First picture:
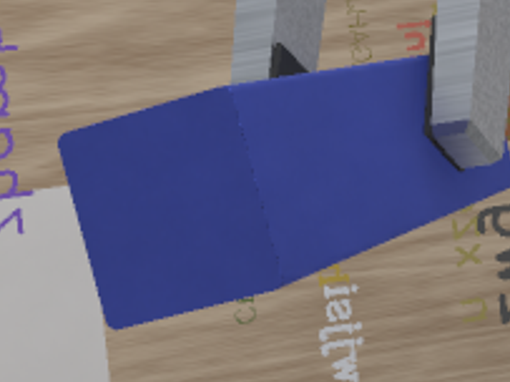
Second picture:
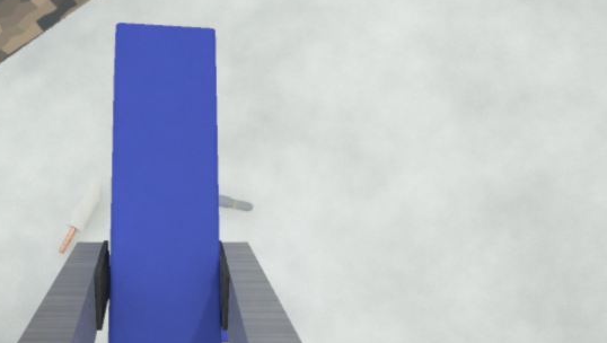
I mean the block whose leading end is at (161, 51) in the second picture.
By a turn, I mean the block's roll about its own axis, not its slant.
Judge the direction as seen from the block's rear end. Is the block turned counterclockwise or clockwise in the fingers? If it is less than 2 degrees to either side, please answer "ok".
clockwise

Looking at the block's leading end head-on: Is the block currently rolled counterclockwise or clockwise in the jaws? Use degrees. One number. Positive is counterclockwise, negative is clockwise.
+6

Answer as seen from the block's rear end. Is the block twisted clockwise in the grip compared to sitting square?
yes
